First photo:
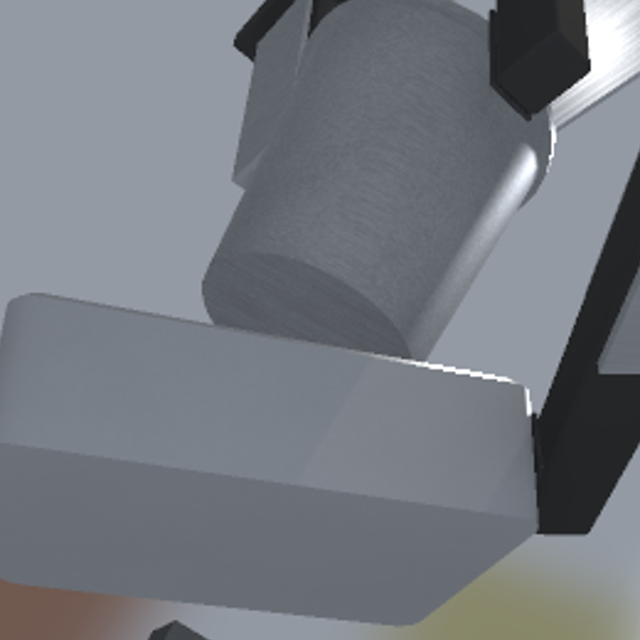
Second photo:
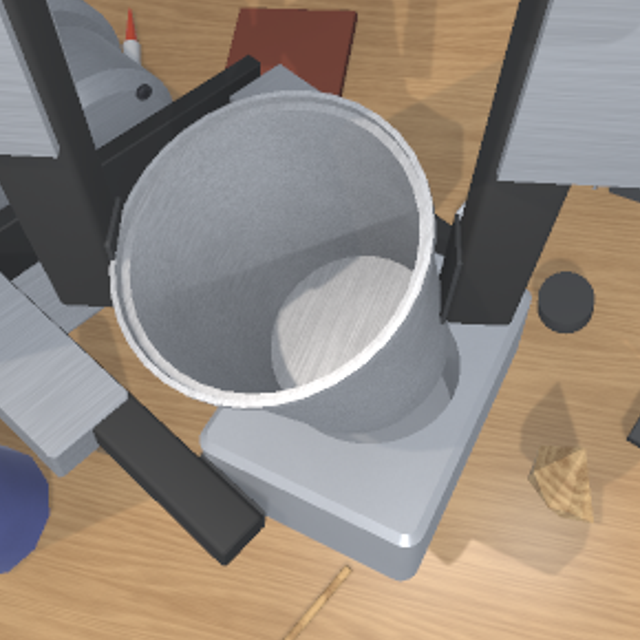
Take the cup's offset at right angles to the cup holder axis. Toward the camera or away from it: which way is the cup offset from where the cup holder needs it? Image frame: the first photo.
Away
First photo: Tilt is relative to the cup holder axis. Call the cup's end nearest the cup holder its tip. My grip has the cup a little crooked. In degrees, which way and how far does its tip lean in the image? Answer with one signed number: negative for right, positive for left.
22.1°
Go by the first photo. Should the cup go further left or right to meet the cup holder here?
left
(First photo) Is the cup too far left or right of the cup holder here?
right
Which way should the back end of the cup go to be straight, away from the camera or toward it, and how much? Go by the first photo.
Away from the camera, 2.0 degrees.
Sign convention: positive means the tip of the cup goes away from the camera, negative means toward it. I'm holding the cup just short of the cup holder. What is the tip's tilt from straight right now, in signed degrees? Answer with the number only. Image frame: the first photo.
2.0
